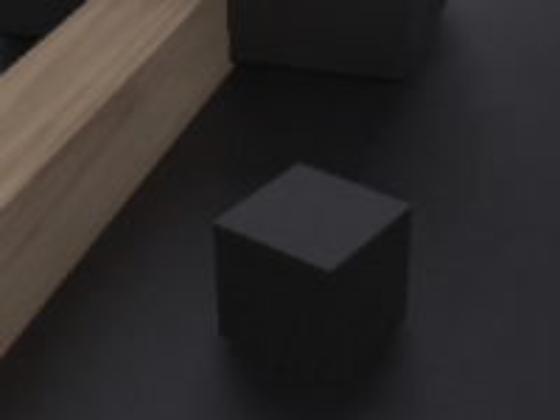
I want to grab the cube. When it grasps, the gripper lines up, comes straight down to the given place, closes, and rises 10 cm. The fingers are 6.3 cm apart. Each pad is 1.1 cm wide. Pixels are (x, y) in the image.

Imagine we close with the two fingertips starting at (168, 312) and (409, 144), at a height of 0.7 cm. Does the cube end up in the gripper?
No
